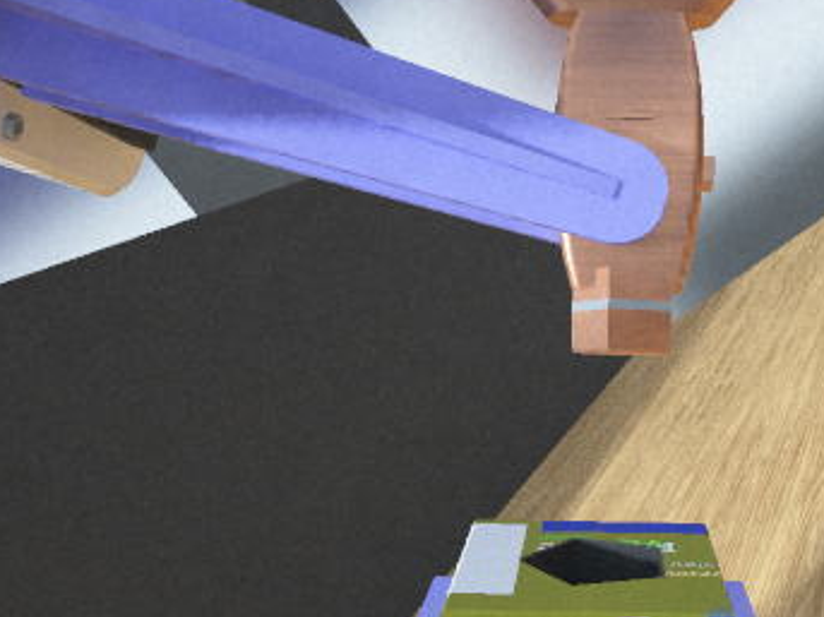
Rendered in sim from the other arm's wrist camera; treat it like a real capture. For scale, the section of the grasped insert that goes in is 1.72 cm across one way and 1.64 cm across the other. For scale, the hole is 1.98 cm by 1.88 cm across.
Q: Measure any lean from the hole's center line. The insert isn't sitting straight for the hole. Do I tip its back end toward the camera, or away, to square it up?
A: Toward
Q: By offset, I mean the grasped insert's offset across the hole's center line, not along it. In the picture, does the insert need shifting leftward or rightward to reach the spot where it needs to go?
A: It needs shifting leftward.
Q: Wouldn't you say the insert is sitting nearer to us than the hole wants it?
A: No
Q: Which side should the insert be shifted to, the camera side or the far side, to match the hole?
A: The camera side, 44.7 mm.
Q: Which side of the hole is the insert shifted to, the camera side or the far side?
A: The far side, 44.7 mm.
